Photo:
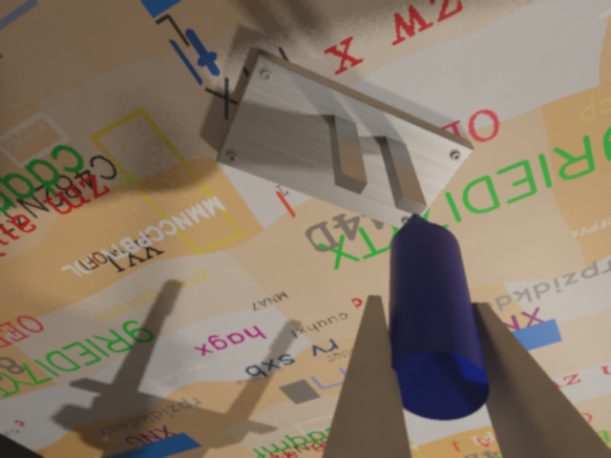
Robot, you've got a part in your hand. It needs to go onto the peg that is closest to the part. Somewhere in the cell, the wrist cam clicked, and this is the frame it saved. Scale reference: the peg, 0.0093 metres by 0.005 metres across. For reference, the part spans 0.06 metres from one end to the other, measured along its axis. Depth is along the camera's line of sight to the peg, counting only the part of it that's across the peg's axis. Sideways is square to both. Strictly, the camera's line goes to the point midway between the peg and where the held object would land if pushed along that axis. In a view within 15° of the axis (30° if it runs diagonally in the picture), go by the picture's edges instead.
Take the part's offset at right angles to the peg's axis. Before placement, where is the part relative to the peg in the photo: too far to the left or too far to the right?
It's too far to the right.
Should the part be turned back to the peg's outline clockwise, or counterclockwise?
counterclockwise
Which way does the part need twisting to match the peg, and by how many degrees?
Counterclockwise, 6°
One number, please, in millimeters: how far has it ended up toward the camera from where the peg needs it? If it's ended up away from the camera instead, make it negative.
+1.3 mm
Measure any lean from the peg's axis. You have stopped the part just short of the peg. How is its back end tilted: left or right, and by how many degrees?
Left, 6°
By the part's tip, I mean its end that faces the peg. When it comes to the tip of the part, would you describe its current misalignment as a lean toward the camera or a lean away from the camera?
Away
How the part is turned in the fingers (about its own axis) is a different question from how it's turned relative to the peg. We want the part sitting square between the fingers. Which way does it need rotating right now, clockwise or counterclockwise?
It needs rotating counterclockwise, by 25°.
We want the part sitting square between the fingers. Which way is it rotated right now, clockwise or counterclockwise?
Right now it's rotated clockwise, by 25°.
